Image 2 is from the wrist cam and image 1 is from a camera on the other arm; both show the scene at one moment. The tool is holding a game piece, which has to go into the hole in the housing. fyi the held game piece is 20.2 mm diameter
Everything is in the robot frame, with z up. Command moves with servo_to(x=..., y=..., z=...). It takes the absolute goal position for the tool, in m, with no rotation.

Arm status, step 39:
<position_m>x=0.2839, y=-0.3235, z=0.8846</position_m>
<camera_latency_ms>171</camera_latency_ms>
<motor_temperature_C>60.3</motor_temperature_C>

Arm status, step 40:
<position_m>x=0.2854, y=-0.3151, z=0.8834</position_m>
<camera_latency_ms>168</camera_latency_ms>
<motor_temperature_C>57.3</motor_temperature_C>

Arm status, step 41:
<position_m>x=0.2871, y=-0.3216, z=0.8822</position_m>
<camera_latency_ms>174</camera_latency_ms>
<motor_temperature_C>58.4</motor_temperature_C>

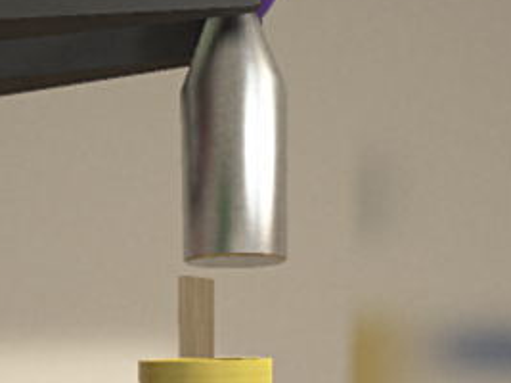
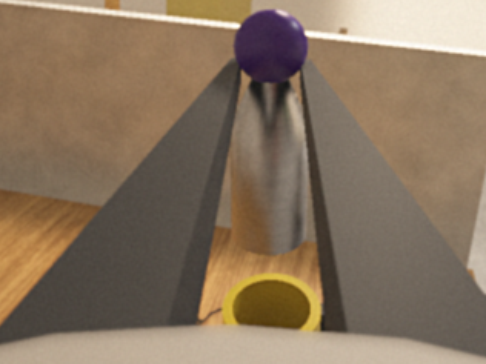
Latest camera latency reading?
174 ms
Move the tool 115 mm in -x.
servo_to(x=0.1721, y=-0.3216, z=0.8822)
